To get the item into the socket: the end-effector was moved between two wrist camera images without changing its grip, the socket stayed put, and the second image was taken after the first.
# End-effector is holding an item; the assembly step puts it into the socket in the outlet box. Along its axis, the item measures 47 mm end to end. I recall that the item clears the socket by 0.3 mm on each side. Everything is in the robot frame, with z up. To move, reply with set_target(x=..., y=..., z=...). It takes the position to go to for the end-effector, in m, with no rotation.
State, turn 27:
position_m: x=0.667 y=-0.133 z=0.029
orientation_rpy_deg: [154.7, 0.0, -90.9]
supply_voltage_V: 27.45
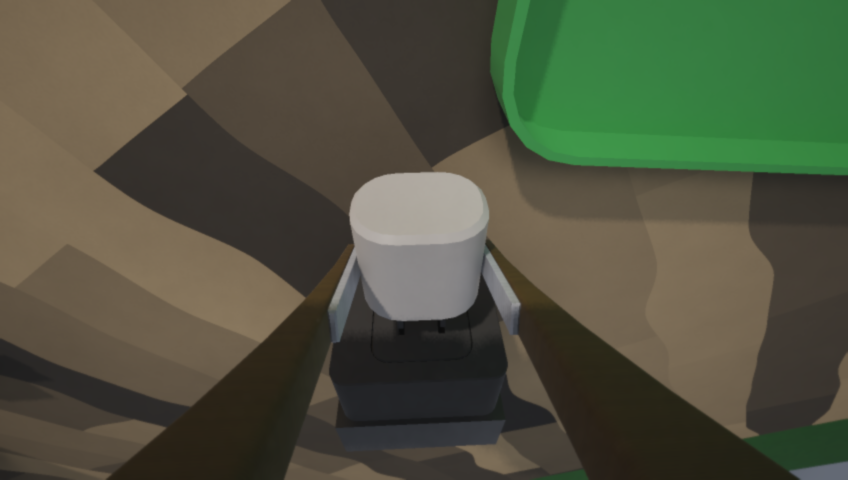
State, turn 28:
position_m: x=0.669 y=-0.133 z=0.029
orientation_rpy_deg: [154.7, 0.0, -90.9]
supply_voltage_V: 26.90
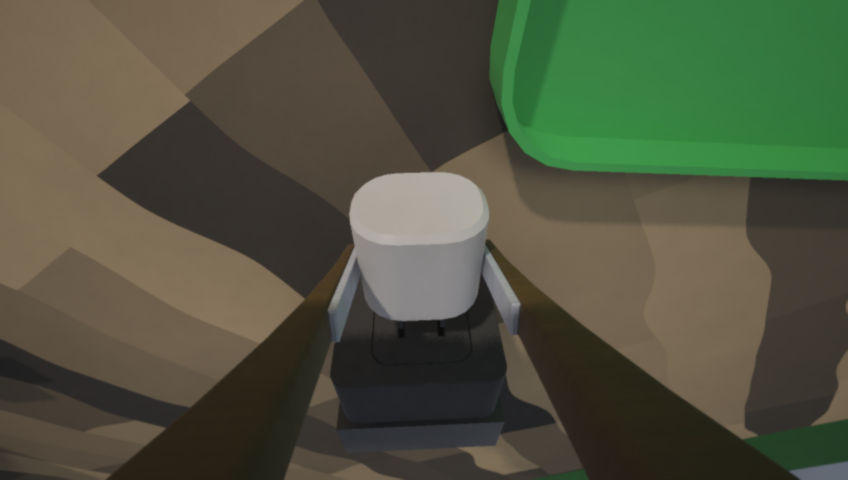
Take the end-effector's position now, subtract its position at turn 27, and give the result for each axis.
x=0.002 y=0.000 z=0.000
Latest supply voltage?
26.90 V
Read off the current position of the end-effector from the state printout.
x=0.669 y=-0.133 z=0.029
